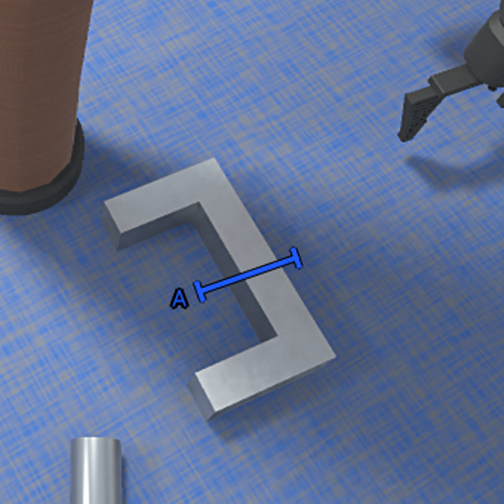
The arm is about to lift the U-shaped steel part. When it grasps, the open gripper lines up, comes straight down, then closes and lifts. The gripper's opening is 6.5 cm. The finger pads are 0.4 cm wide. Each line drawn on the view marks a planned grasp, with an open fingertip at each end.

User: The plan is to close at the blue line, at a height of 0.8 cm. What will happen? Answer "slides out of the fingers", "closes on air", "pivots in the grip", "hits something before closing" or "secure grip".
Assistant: secure grip
